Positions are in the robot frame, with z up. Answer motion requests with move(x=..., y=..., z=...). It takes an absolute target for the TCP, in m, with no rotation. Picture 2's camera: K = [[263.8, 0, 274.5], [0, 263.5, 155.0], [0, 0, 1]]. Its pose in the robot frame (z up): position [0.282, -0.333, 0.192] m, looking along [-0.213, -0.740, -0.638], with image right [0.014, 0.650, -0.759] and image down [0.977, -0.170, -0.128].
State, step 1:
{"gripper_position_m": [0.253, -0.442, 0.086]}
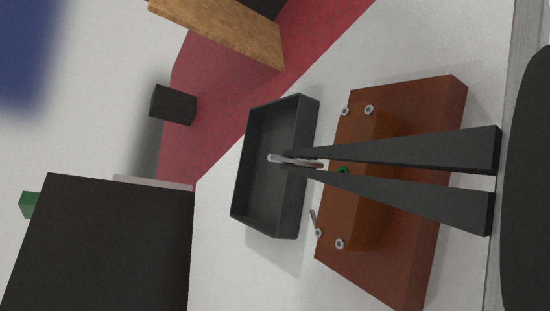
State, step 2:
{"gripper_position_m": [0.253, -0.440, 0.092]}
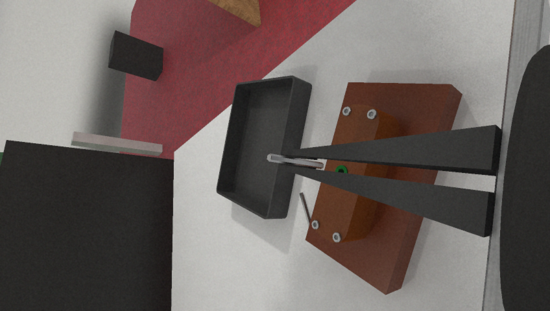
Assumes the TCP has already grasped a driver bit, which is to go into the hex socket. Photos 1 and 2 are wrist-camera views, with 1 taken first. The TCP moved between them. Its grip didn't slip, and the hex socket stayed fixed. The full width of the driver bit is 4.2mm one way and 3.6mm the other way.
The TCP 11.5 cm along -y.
move(x=0.253, y=-0.555, z=0.092)

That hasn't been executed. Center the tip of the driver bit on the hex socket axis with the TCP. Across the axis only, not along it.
move(x=0.256, y=-0.438, z=0.092)
